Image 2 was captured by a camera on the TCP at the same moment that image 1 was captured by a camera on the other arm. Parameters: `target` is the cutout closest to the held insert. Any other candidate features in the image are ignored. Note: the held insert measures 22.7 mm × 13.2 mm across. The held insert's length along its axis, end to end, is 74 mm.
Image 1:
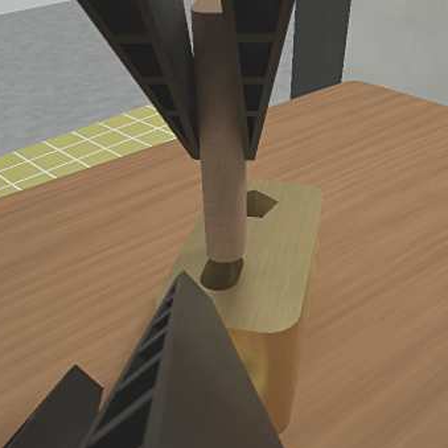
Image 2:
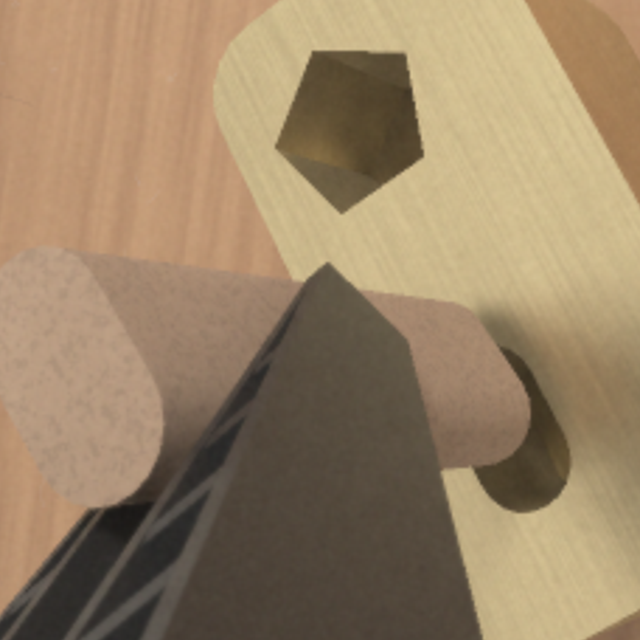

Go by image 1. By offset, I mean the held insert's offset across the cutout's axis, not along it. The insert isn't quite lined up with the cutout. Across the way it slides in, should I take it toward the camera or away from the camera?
toward
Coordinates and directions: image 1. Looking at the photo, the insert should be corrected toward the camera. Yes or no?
Yes
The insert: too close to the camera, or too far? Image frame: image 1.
Too far
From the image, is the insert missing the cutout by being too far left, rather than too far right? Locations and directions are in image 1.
No
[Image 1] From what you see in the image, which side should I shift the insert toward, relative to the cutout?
The left
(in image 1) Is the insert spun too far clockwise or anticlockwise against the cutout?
anticlockwise
